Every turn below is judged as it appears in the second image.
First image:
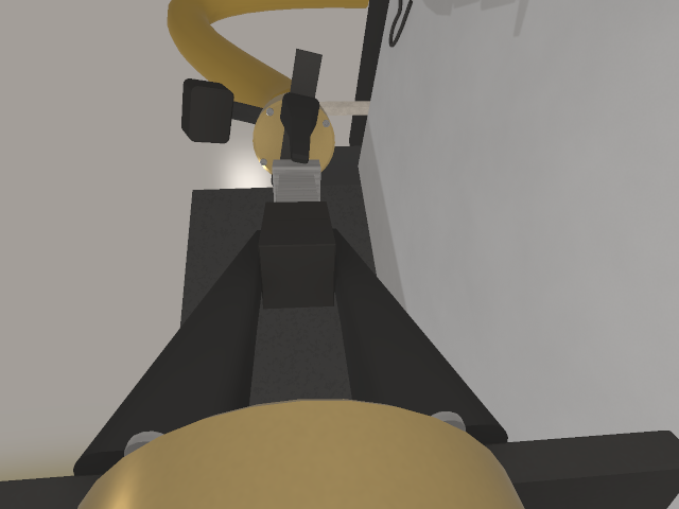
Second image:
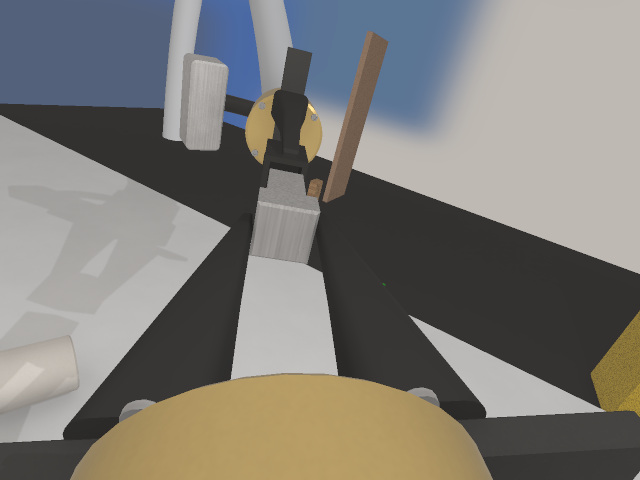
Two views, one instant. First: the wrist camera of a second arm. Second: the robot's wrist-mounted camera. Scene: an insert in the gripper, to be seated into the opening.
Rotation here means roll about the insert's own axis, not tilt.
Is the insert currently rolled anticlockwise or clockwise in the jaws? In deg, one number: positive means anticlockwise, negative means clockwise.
-11
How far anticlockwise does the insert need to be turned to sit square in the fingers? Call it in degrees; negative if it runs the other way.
11
